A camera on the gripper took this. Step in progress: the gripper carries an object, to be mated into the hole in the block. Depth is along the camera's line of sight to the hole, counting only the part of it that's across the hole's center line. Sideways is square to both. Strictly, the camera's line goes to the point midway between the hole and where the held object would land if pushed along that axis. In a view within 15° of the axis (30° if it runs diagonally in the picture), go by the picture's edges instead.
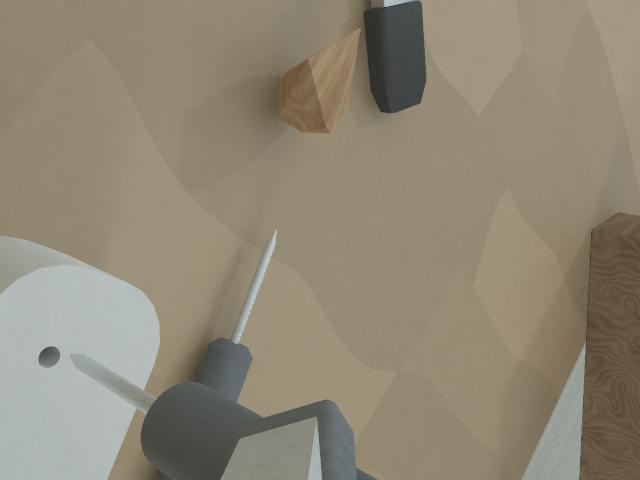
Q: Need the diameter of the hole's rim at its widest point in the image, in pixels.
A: 24 px

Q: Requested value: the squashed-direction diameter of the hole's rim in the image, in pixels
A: 19 px

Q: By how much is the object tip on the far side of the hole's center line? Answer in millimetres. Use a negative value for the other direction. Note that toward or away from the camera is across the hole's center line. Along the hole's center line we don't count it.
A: -2.5

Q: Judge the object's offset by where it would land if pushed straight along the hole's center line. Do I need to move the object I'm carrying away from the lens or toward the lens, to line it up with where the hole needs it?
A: I need to move it away from the lens.

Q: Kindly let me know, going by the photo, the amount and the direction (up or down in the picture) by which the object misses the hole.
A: Up, 2.0 mm

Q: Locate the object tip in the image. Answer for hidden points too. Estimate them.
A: (70, 354)

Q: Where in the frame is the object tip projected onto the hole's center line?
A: (73, 374)

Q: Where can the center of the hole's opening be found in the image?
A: (49, 357)

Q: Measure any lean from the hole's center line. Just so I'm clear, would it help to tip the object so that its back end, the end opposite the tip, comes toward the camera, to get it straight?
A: No

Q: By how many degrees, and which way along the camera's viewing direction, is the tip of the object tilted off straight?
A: 2° away from the camera

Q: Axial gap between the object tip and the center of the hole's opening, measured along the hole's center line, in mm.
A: 8.3 mm

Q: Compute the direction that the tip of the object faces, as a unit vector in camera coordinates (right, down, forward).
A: [-0.69, -0.16, 0.71]

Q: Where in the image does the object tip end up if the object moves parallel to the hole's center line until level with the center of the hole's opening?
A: (46, 338)
